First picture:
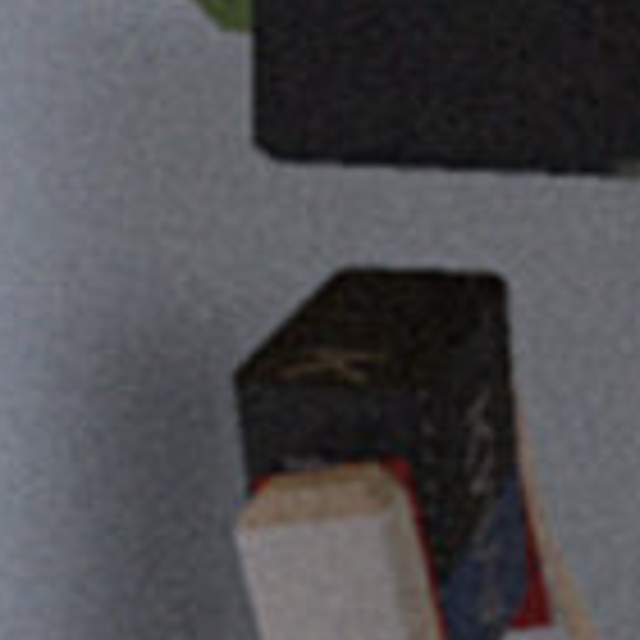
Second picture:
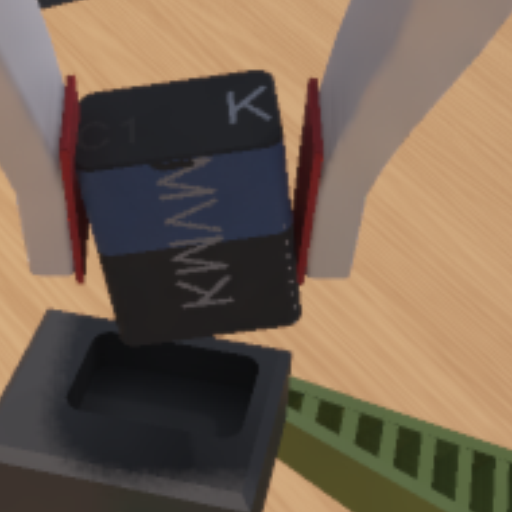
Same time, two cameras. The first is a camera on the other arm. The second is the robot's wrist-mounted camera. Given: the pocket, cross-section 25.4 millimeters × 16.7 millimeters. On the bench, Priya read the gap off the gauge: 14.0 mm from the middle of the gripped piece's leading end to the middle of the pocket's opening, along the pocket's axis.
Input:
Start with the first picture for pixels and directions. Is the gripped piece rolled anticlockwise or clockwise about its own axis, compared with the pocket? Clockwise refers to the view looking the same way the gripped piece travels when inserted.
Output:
Anticlockwise
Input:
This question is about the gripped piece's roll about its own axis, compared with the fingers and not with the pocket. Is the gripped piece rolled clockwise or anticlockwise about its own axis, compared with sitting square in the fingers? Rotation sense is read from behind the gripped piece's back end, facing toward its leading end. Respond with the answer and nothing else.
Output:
Anticlockwise
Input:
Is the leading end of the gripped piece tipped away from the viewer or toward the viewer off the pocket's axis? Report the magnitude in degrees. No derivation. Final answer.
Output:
Toward, 7°
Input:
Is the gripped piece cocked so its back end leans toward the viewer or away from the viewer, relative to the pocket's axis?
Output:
Away
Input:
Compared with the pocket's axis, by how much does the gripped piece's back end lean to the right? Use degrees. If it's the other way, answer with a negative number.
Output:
+7
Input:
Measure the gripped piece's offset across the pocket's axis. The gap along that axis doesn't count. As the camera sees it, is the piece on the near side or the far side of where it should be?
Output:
the near side
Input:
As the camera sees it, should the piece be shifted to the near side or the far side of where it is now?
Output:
the far side
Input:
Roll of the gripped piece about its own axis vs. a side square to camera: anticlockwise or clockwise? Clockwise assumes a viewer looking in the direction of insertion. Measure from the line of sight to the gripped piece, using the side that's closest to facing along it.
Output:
Anticlockwise
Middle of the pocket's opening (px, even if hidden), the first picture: x=435, y=136
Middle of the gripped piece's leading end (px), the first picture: x=376, y=321
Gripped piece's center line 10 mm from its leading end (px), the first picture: x=387, y=434
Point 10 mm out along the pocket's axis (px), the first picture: x=430, y=258
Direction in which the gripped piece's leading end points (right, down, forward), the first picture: [-0.07, -0.91, -0.40]
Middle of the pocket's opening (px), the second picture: x=164, y=382
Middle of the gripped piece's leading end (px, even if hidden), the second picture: x=208, y=296
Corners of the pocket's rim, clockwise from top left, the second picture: x=97, y=329, x=262, y=358, x=238, y=441, x=61, y=407
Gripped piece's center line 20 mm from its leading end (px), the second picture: x=188, y=184
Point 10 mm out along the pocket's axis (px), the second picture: x=163, y=330
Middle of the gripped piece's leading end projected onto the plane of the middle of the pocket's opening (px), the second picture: x=206, y=369
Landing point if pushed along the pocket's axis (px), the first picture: x=381, y=145
